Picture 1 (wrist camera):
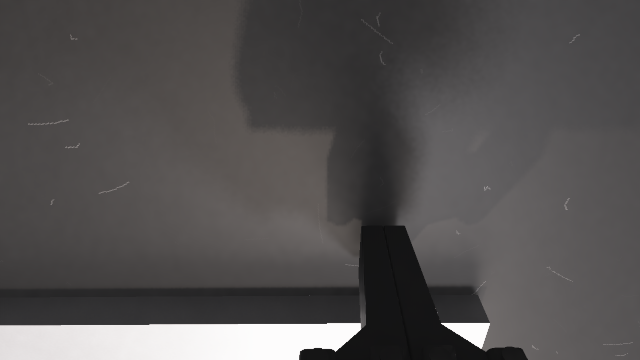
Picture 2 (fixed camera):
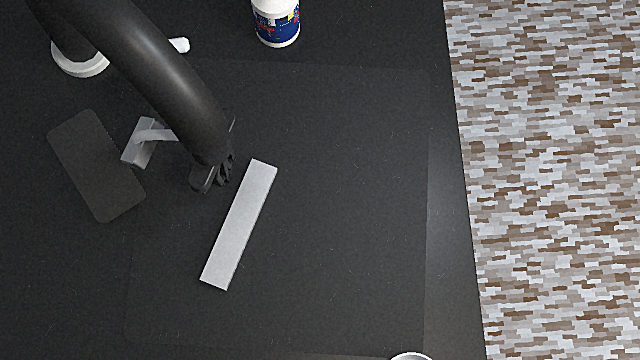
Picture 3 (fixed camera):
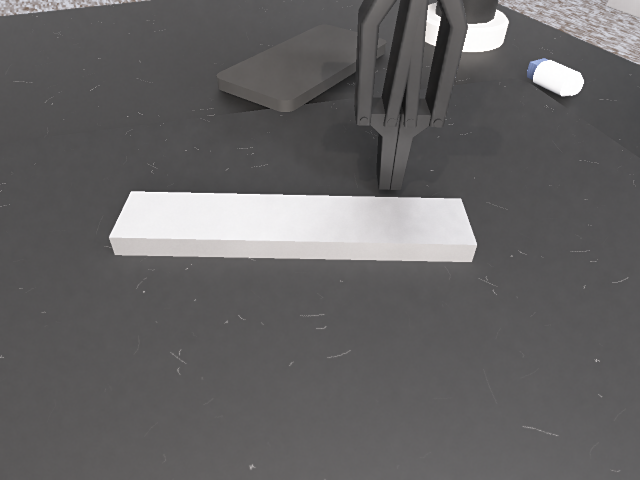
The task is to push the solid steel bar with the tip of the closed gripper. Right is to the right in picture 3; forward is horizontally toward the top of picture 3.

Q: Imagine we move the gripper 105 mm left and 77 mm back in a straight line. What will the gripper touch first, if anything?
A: The solid steel bar
